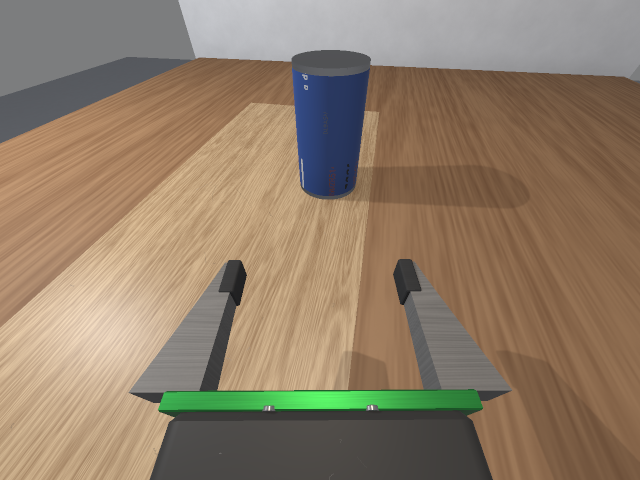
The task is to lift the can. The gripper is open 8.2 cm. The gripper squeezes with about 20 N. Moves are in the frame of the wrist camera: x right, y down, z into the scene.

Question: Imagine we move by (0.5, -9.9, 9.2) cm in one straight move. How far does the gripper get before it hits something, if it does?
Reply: All the way

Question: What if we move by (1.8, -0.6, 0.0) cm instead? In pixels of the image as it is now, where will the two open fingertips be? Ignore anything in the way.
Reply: (278, 256) and (428, 255)

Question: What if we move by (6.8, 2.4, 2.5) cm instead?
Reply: (362, 300) and (489, 299)

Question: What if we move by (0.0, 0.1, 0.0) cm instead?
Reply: (244, 268) and (395, 267)

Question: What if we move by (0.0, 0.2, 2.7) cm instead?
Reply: (256, 266) and (382, 265)

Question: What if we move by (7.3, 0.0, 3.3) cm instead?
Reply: (366, 262) and (487, 261)

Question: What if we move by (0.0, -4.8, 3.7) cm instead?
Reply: (260, 193) and (379, 192)

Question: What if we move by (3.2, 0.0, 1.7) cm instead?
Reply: (304, 264) and (438, 263)

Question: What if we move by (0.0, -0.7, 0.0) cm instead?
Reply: (244, 254) and (395, 254)
